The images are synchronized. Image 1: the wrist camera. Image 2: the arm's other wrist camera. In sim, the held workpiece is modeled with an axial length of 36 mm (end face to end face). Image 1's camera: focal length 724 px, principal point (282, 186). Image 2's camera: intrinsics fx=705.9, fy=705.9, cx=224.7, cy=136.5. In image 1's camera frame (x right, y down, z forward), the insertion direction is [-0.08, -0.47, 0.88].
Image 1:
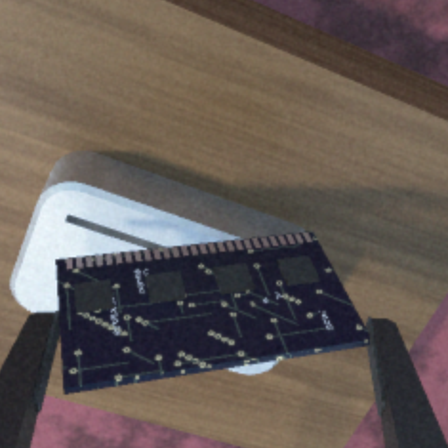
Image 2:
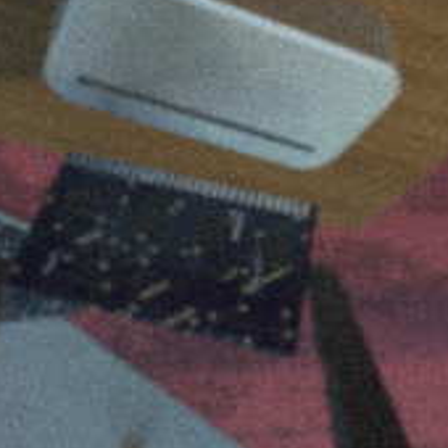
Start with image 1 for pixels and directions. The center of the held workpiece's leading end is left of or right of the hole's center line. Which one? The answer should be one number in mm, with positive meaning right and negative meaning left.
1
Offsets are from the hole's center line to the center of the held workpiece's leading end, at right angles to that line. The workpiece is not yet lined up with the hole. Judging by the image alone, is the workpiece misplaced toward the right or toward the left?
Toward the right
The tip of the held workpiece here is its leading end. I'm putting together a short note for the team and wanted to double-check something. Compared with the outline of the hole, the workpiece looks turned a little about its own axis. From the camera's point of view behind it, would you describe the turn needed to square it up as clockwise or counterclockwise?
Clockwise
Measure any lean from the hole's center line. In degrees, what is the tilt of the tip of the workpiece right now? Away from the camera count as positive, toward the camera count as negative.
-4°
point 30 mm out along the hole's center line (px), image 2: (200, 234)
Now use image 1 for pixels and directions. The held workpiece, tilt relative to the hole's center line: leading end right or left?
left
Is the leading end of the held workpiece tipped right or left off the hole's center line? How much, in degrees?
left, 13 degrees
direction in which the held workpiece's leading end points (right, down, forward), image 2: [0.21, -0.70, 0.69]
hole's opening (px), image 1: (184, 257)
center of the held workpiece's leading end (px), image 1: (190, 246)
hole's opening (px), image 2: (202, 116)
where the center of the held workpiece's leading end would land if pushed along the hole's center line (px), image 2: (192, 143)
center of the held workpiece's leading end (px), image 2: (191, 179)
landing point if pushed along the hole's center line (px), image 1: (192, 222)
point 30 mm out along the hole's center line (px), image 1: (178, 339)
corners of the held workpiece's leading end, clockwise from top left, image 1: (59, 258), (309, 231), (308, 236), (60, 264)
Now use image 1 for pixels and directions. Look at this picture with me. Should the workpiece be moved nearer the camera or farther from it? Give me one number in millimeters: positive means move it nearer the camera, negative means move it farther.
-10 mm
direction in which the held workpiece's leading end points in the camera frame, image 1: [-0.29, -0.53, 0.80]
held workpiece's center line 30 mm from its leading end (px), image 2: (154, 294)
